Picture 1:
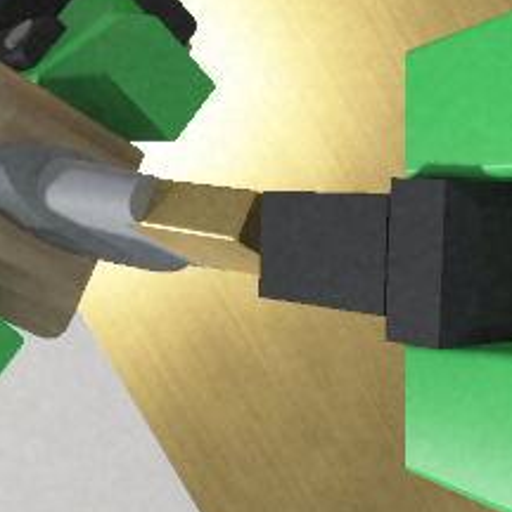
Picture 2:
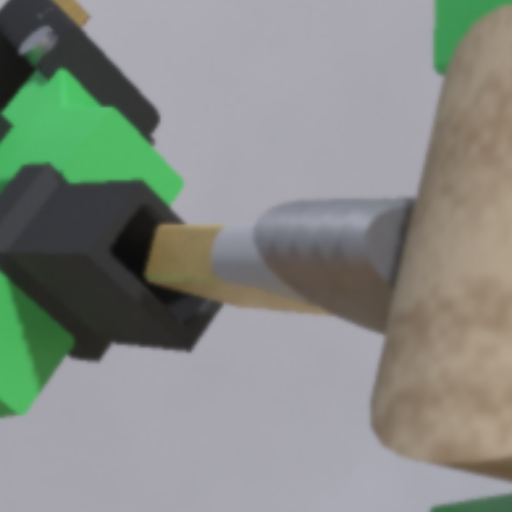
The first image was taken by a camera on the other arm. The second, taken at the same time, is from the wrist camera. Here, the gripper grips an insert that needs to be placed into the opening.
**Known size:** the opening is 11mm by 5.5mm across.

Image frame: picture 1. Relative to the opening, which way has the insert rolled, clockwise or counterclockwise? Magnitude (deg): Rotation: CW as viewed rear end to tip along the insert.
24.8° counterclockwise
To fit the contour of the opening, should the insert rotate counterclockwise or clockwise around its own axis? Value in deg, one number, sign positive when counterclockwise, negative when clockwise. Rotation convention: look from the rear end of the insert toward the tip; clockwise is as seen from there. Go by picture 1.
-24.8
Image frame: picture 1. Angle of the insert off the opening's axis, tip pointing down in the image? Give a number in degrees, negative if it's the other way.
2.4
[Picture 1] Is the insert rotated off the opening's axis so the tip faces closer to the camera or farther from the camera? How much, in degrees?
2.8° farther
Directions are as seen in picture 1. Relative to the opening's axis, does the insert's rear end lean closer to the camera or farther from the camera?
Closer
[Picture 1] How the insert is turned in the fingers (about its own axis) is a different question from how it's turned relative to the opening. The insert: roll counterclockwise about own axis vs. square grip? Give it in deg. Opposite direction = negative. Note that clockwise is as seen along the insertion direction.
-14.9
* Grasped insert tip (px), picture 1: [284, 239]
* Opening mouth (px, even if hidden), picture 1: [325, 243]
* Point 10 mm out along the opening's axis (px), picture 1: [254, 236]
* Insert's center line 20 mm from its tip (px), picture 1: [152, 217]
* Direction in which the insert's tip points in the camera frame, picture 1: [0.72, 0.10, -0.69]
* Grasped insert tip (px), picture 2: [199, 267]
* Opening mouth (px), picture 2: [167, 267]
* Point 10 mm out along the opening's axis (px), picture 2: [231, 269]
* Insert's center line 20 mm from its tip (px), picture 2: [332, 273]
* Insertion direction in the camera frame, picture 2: [-0.68, -0.02, 0.73]
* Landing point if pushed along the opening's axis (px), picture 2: [166, 266]
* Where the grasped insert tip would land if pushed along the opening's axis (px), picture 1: [324, 243]
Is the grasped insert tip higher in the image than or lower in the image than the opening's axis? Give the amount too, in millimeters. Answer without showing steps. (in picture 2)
0.1 mm higher
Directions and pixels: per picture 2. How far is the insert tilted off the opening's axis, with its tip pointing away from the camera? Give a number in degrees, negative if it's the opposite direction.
3.6
